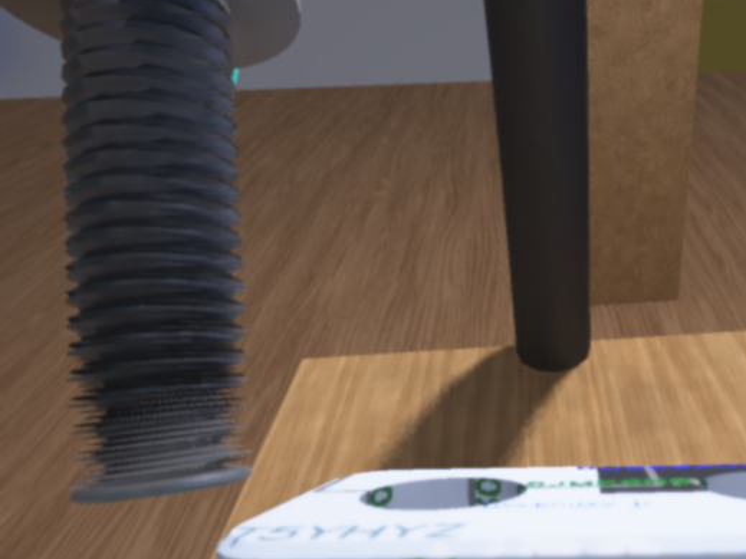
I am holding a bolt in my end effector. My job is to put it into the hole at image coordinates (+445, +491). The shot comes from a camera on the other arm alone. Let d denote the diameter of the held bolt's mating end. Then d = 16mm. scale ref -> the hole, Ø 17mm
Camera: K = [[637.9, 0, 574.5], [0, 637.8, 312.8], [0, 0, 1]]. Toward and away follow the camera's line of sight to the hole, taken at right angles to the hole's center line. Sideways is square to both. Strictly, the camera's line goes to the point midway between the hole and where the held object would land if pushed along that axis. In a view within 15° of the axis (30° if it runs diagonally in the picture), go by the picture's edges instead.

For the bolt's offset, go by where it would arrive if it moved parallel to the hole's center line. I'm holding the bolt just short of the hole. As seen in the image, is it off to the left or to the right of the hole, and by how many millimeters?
To the left, 26 mm
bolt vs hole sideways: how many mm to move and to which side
26 mm, right
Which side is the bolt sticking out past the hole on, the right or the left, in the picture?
left
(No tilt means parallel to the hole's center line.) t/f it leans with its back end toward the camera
false
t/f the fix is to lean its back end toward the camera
true
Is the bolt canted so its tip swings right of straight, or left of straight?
Right
